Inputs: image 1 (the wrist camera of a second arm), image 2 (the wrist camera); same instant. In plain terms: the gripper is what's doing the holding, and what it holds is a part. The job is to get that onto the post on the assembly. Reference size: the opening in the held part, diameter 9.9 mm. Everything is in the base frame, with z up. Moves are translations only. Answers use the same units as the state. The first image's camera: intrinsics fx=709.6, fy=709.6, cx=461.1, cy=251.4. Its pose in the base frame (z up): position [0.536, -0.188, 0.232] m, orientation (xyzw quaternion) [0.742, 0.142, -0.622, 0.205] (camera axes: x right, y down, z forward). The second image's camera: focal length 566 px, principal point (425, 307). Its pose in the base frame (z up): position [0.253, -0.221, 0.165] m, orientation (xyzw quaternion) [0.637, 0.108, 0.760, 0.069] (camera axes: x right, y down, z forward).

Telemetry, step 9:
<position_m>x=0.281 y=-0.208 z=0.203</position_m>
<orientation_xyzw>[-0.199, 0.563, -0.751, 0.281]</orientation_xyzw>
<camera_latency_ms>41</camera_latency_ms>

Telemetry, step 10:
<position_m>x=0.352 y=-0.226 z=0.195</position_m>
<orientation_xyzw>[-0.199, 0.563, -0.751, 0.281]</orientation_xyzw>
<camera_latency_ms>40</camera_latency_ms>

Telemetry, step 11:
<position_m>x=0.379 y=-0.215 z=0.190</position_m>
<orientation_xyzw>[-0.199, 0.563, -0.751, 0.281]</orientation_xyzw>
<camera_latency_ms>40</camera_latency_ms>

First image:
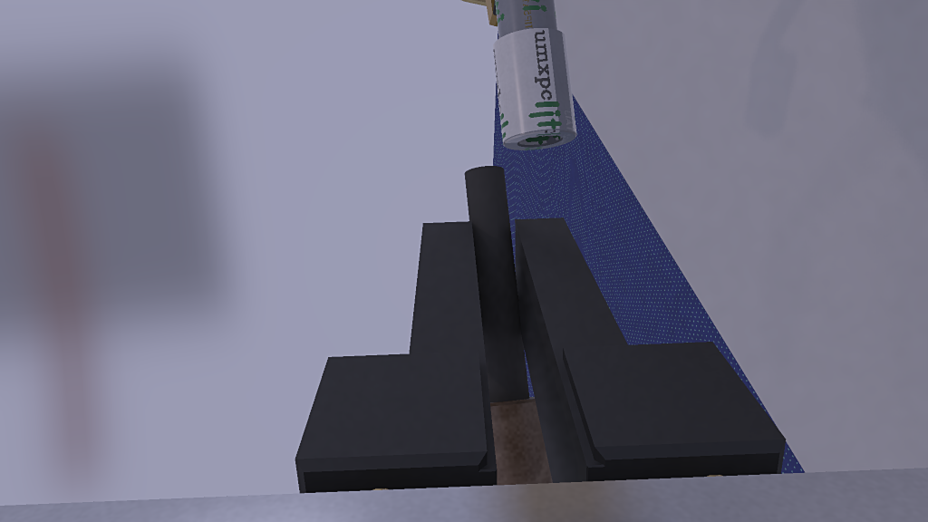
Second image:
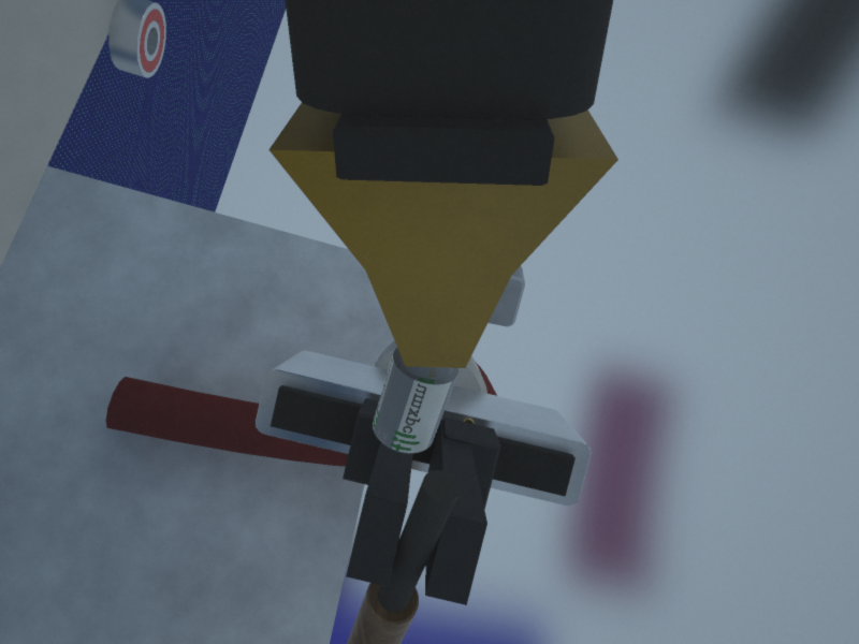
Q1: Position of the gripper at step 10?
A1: x=0.352 y=-0.226 z=0.195
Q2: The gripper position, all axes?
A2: x=0.379 y=-0.215 z=0.190
